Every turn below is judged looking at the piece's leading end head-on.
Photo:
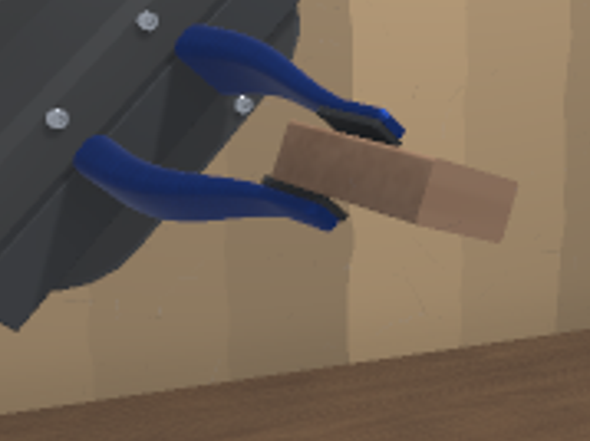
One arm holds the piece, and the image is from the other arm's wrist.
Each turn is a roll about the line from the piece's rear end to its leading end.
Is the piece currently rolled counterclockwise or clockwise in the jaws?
counterclockwise
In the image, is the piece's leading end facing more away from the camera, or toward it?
toward
